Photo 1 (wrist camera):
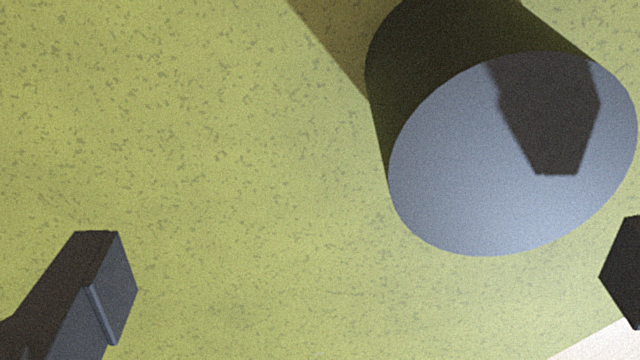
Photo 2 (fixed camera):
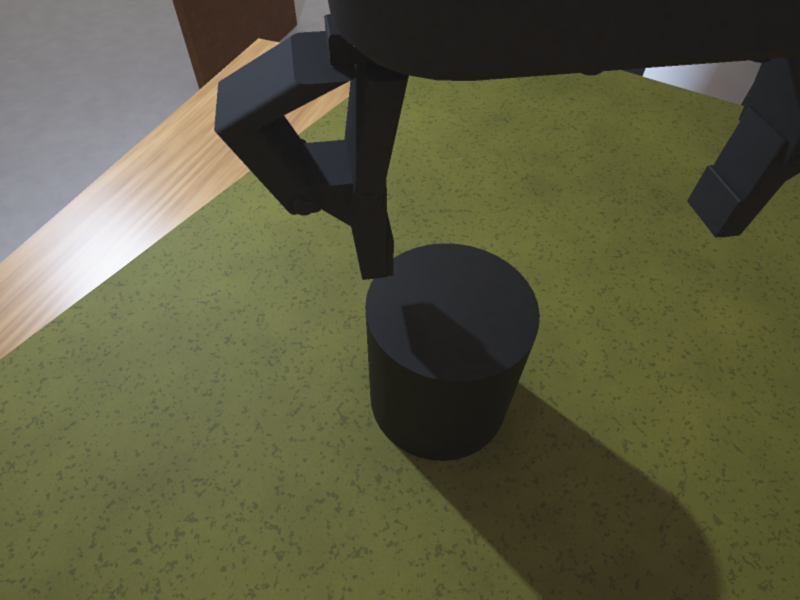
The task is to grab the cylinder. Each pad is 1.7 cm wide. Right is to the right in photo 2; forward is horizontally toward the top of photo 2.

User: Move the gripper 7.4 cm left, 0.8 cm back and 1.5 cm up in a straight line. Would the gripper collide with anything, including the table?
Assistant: No
